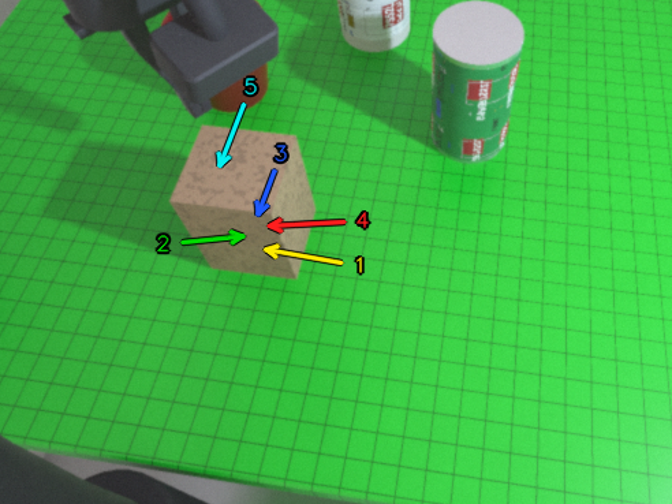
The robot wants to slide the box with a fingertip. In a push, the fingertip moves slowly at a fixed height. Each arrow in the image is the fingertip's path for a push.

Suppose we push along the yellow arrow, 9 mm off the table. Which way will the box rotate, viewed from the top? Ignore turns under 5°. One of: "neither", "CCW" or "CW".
CW
